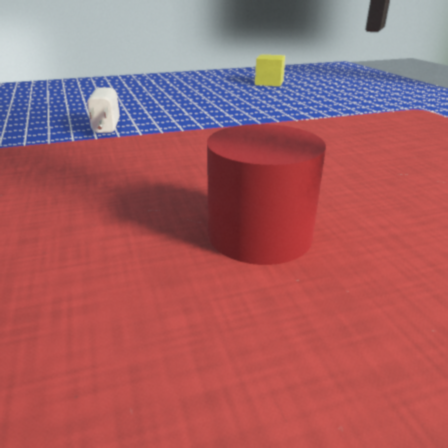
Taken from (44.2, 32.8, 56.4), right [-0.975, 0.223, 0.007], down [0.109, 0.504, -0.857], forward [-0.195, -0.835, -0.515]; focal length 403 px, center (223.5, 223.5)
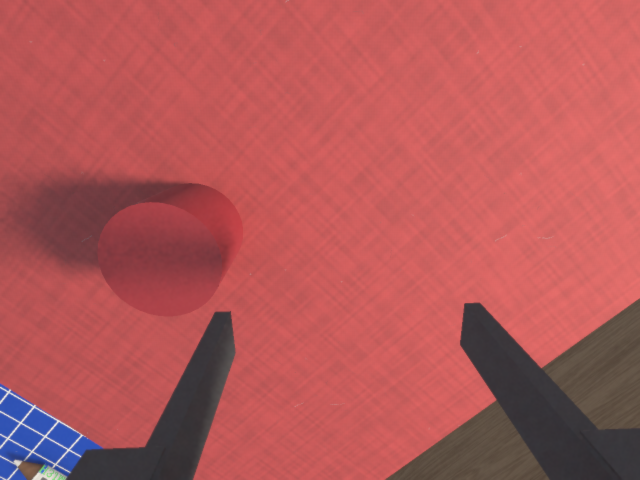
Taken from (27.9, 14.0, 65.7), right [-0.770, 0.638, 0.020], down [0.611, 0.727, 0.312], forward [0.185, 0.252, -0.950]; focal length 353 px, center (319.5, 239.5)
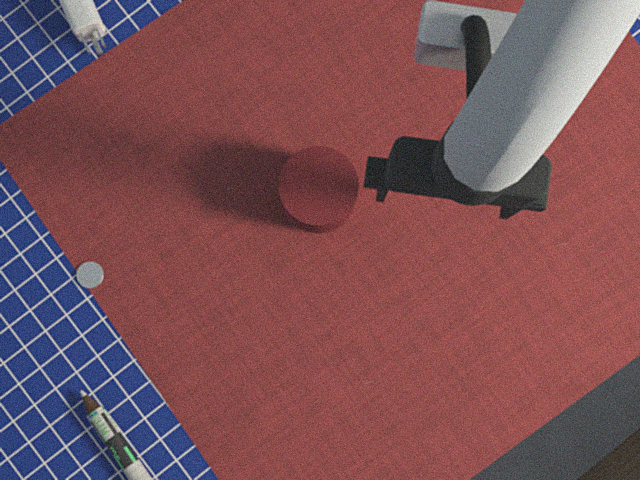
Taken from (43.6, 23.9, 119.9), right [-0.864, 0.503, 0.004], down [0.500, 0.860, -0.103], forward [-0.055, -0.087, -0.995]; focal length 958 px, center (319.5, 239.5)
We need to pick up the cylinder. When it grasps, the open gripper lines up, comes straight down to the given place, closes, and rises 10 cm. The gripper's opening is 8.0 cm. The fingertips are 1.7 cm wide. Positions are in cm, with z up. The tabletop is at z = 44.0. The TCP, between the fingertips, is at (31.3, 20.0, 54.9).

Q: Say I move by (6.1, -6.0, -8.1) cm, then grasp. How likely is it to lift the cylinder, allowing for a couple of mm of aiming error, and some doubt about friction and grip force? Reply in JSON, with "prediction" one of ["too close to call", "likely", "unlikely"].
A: {"prediction": "likely"}

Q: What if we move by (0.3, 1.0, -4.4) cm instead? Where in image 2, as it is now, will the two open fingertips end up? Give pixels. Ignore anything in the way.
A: (263, 297) and (430, 291)

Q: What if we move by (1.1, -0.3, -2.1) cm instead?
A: (220, 312) and (414, 305)
